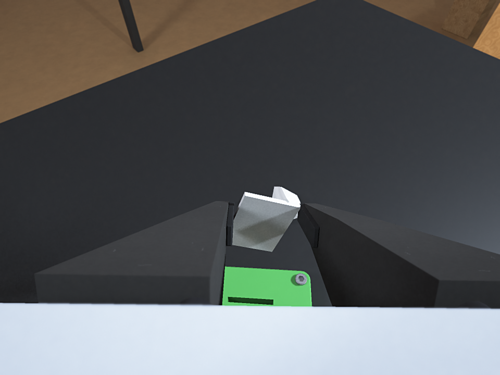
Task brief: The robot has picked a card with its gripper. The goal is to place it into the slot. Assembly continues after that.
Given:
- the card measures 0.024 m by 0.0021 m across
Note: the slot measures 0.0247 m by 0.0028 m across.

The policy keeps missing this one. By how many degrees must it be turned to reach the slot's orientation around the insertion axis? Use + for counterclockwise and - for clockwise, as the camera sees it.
-4°
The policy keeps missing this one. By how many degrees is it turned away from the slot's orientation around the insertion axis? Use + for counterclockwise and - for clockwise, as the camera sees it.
4°
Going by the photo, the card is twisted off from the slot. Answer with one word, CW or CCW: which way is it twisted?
CCW
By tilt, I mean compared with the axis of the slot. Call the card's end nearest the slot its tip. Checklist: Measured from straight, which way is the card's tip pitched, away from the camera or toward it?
The tip is pitched 11° toward the camera.
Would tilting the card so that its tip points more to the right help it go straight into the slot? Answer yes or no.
yes
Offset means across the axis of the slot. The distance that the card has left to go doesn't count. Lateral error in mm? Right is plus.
-1.3 mm
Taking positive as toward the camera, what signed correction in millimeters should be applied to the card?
+13.6 mm
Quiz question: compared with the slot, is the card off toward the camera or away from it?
Away from it
